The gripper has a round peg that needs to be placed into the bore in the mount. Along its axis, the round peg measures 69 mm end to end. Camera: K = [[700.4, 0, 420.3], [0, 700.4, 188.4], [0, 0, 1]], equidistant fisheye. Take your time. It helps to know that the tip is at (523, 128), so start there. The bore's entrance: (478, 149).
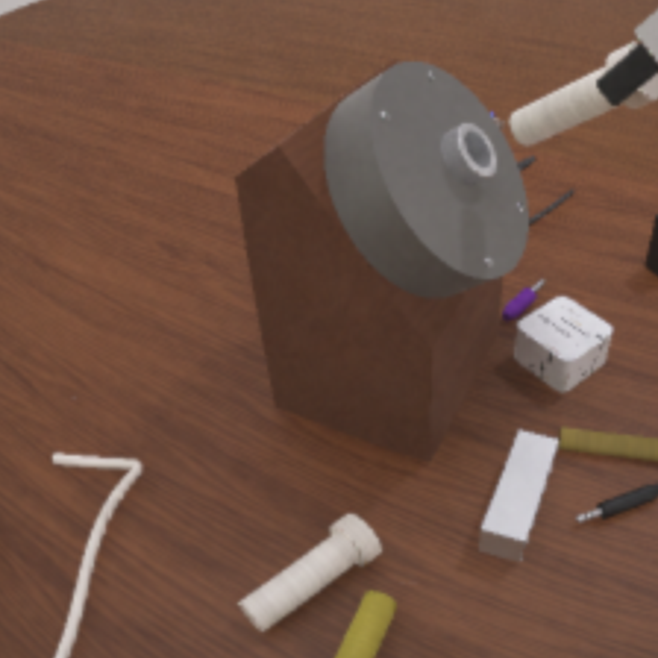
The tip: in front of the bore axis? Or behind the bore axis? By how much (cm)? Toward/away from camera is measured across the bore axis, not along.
Hard to tell from this view: somewhere between 0.20 cm behind and 1.40 cm behind. I'd look again from closer, or from another side.
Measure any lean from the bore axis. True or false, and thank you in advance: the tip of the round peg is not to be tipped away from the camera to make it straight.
True
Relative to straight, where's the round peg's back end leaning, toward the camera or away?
It's leaning toward the camera.
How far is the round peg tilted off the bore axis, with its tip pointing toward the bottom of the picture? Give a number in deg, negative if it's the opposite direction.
-2
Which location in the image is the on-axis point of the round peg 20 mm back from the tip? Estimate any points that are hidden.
(555, 113)
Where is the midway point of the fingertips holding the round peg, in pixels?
(617, 83)
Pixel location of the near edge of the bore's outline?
(468, 154)
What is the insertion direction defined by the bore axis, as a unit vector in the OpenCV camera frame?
[-0.72, 0.38, 0.58]
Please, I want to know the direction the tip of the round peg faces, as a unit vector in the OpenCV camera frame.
[-0.62, 0.29, 0.73]
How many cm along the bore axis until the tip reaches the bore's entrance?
2.34 cm
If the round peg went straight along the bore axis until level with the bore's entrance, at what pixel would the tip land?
(484, 149)
